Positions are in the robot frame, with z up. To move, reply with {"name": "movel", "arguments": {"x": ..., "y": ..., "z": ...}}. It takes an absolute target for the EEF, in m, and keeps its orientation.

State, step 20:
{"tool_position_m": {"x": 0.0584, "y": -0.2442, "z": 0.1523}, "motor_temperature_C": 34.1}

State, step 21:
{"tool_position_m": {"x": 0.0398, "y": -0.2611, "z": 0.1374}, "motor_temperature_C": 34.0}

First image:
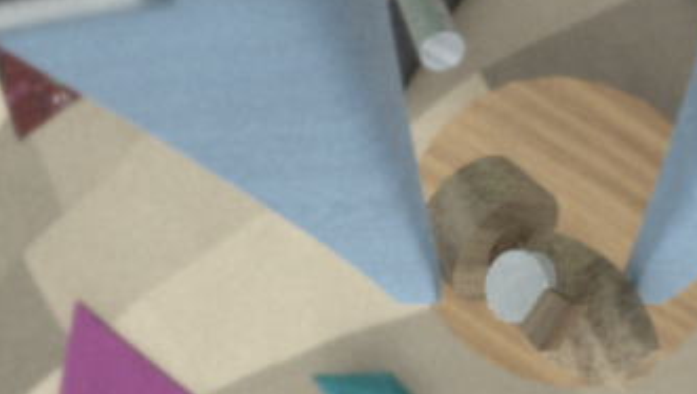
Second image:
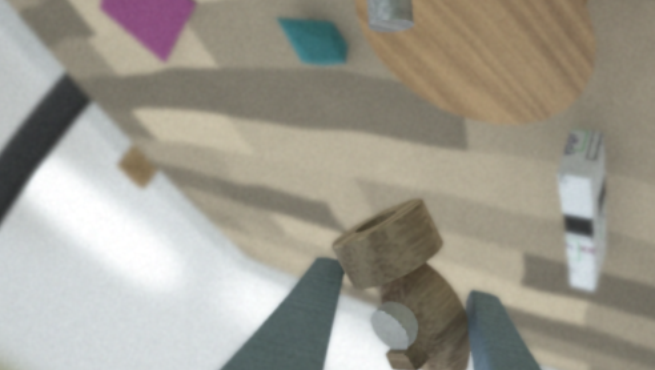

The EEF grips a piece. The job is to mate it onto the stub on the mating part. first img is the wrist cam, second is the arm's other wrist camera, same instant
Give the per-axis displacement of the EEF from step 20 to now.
{"x": -0.0186, "y": -0.0169, "z": -0.0149}
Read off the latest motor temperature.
34.0 C
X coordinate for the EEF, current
0.0398
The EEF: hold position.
{"name": "movel", "arguments": {"x": 0.0398, "y": -0.2611, "z": 0.1374}}
